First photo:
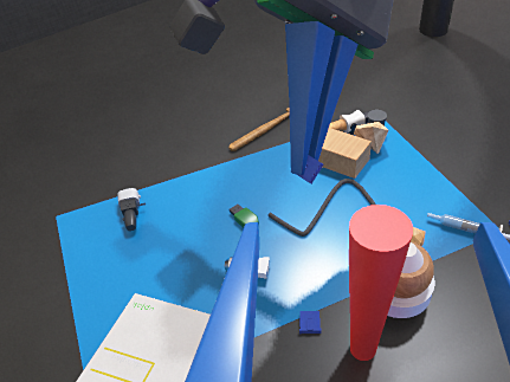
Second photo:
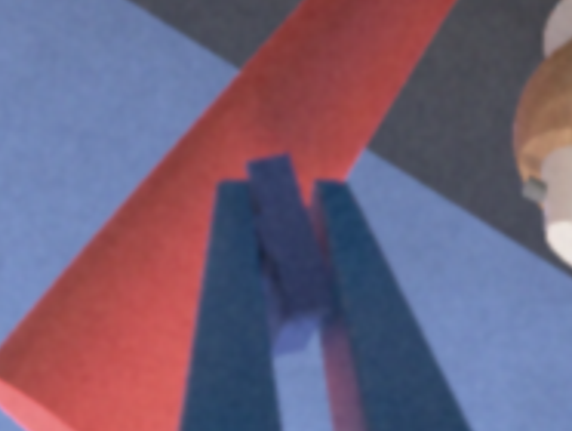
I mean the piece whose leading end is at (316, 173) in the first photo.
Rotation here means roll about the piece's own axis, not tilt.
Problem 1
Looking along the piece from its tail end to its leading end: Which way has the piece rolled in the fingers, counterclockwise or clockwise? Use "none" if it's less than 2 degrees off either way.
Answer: counterclockwise
